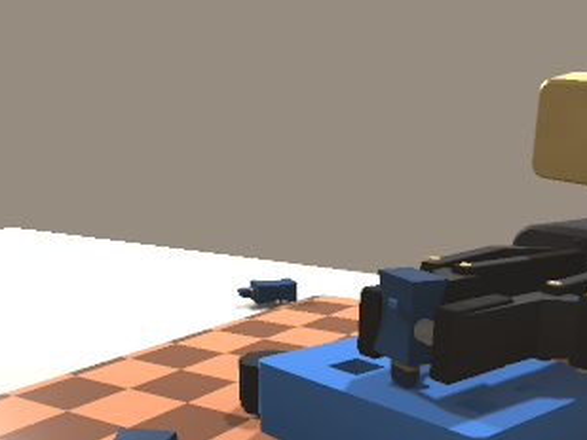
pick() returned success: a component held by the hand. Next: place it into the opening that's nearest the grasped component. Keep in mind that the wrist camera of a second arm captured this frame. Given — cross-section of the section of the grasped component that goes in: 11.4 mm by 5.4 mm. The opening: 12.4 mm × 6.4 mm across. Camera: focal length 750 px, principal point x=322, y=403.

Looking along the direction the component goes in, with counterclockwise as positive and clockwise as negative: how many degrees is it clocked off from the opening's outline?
-13°
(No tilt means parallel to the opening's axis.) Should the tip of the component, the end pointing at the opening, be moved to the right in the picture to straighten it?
Yes
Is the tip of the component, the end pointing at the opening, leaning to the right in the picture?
No
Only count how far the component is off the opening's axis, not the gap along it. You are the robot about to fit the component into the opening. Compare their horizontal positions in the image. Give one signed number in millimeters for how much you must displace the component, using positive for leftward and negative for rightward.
-2.8 mm
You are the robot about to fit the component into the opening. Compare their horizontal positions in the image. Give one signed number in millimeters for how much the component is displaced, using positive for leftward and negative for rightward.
+2.8 mm
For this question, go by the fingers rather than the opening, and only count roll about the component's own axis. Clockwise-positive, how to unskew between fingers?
-13°
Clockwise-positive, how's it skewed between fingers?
+13°
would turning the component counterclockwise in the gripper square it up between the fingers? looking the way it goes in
yes
